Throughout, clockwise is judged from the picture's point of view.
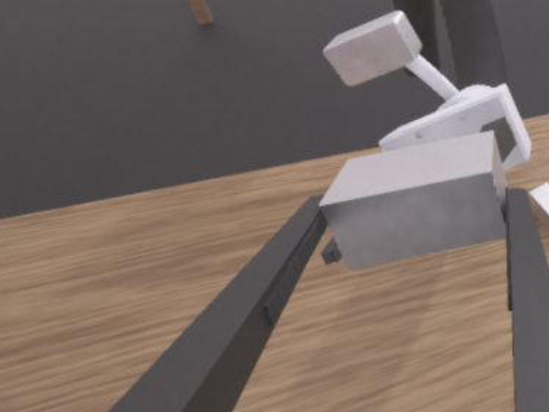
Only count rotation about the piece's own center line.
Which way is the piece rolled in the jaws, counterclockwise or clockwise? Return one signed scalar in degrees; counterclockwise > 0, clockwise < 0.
12
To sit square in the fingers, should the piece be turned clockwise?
yes
